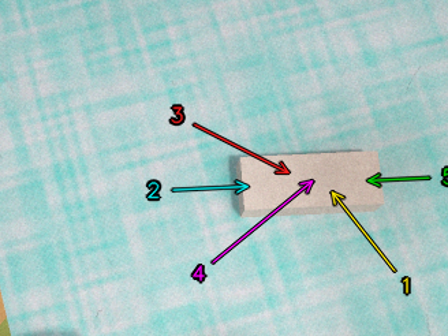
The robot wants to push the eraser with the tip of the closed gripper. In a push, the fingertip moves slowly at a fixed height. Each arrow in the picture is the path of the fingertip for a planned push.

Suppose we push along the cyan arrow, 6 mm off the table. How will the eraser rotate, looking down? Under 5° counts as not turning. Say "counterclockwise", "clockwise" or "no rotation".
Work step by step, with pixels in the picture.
The push goes from [172, 190] to [247, 186].
In the picture, it goes mostly right.
The center of mass is at [307, 184].
The push's line passes through the center of mass.
Pushing right, through the center of mass, slides it with almost no turn.
Answer: no rotation
